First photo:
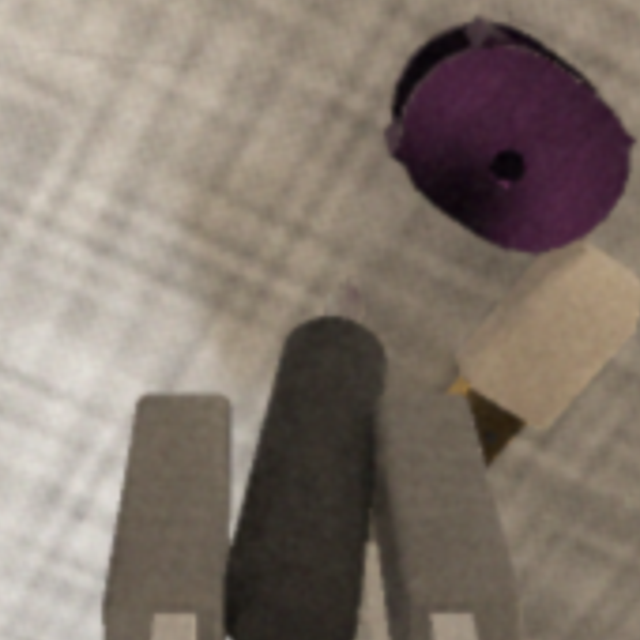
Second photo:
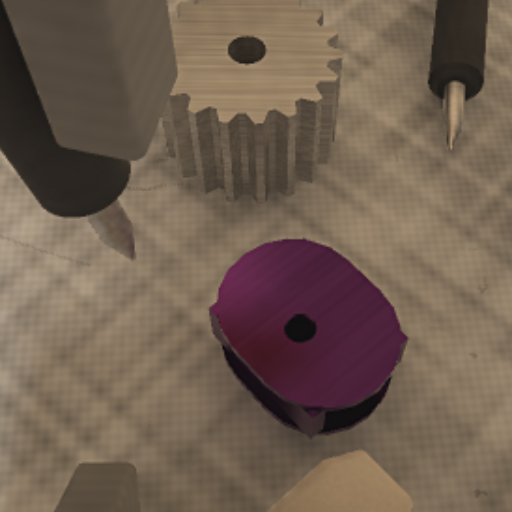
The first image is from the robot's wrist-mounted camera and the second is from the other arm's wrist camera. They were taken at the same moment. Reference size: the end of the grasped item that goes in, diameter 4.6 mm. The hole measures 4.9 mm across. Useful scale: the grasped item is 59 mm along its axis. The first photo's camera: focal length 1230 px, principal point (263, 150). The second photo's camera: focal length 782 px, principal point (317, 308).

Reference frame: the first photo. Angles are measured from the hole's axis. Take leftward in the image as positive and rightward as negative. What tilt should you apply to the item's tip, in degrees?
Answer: 9°
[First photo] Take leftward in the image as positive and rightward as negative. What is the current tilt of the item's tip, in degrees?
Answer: -9°
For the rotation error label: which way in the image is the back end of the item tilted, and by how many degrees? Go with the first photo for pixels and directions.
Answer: Left, 9°
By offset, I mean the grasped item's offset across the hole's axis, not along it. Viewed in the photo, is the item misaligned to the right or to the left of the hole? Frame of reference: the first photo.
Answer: Left
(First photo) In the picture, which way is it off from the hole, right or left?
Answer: left
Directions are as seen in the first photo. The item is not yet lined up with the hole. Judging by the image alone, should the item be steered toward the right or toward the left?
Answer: Toward the right
